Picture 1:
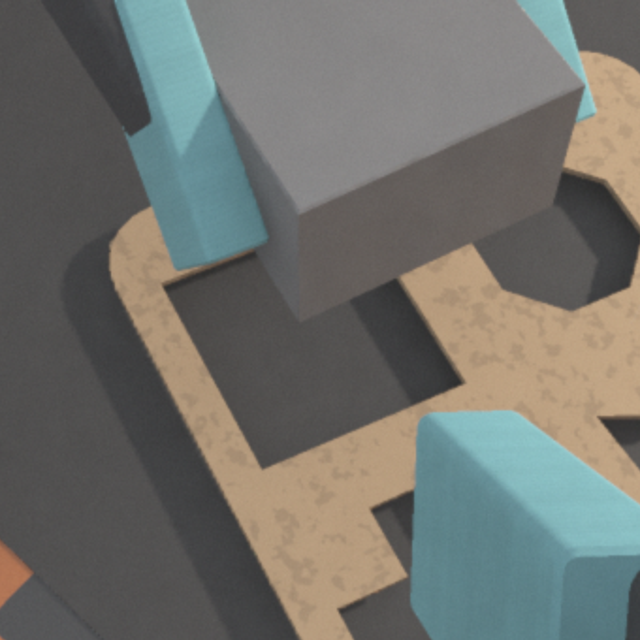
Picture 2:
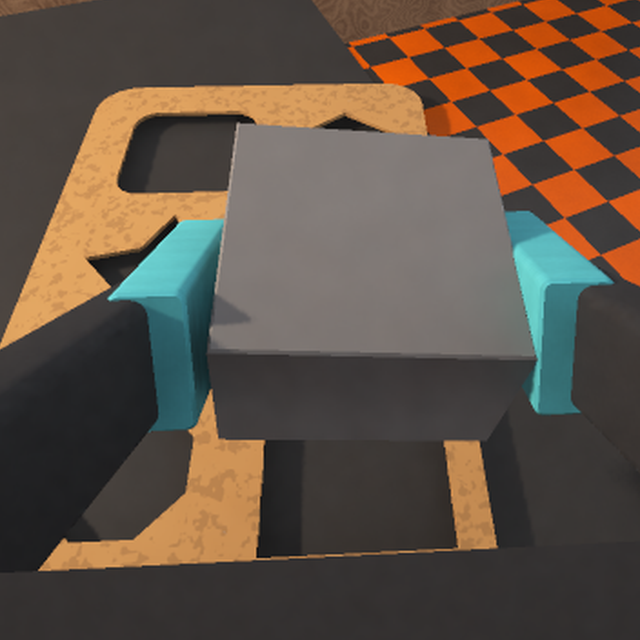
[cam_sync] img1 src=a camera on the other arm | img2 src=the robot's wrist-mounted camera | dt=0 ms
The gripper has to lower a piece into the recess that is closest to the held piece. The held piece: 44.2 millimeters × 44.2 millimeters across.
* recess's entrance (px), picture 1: (311, 332)
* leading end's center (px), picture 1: (357, 163)
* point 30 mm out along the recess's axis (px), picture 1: (334, 248)
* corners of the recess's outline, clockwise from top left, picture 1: (160, 283), (356, 207), (466, 383), (261, 470)
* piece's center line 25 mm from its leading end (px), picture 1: (363, 55)
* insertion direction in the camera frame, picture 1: [-0.03, 0.42, 0.91]
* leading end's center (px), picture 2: (352, 325)
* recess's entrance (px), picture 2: (355, 456)
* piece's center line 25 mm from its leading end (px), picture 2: (368, 241)
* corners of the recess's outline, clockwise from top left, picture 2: (268, 379), (436, 373), (459, 548), (256, 558)
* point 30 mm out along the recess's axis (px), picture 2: (353, 393)
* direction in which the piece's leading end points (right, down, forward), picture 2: [-0.13, 0.64, 0.76]
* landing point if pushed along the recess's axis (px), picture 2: (355, 456)
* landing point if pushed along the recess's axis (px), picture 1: (310, 332)

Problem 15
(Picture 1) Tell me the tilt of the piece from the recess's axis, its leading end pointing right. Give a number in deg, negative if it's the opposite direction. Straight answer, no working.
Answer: 8

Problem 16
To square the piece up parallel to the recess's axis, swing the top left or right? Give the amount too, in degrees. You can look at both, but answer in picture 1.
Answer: right, 8°

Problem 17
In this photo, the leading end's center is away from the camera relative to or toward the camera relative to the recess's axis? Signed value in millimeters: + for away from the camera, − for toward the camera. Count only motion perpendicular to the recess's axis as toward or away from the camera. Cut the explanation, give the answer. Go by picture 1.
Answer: 0.1
